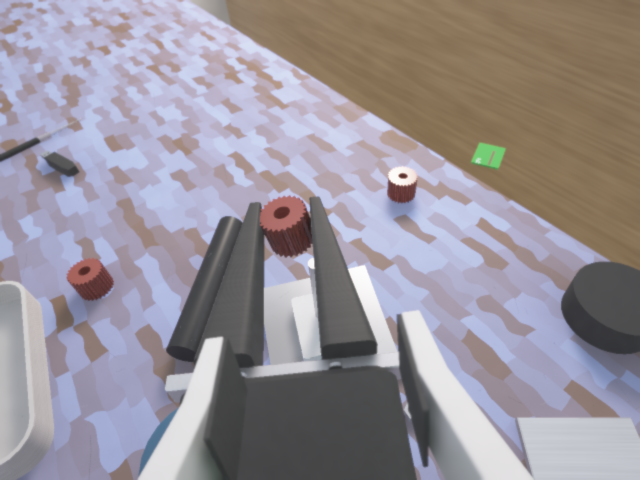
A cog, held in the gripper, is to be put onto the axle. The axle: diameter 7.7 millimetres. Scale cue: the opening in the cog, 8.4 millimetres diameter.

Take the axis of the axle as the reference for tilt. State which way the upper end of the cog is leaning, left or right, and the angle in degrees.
Left, 9 degrees

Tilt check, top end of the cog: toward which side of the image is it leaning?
Left

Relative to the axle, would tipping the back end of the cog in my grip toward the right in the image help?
Yes

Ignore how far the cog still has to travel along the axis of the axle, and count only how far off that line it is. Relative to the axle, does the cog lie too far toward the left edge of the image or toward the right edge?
It lies too far toward the left edge.

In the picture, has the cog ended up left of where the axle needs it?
Yes
